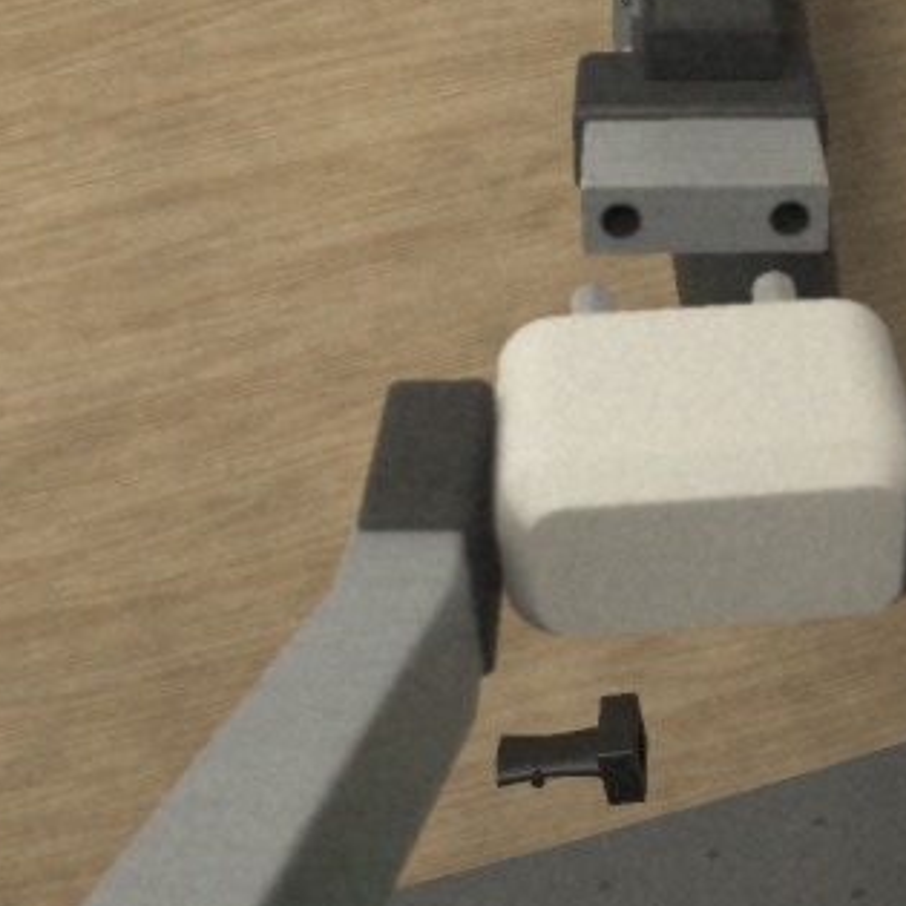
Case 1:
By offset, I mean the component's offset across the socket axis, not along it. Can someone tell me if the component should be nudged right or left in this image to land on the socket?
It should be nudged right.

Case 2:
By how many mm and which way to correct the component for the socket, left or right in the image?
3 mm right

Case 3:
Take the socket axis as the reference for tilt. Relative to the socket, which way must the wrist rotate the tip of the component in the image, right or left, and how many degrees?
Right, 2.6 degrees

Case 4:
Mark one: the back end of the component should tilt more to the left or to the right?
left
